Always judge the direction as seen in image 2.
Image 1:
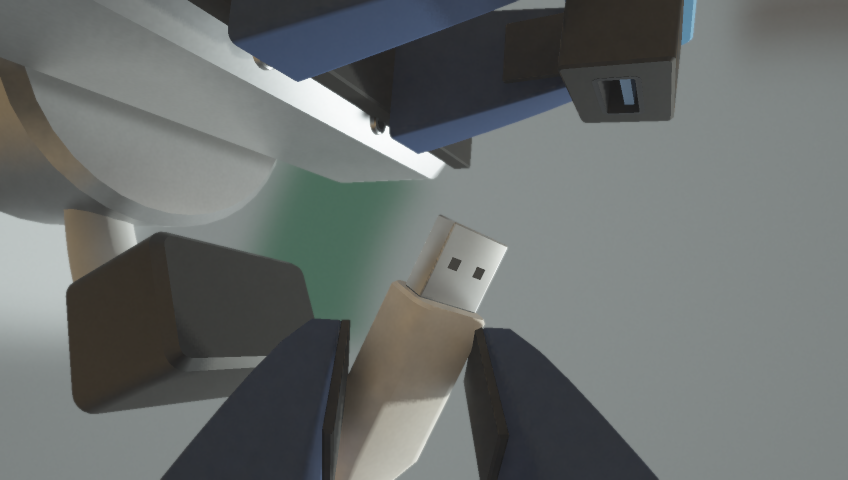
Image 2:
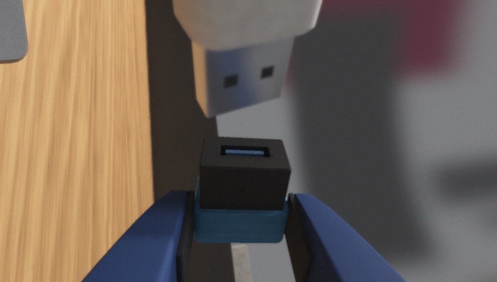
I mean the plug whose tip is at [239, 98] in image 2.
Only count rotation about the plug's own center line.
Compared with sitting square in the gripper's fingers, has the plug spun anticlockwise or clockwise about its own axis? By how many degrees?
Clockwise, 30°
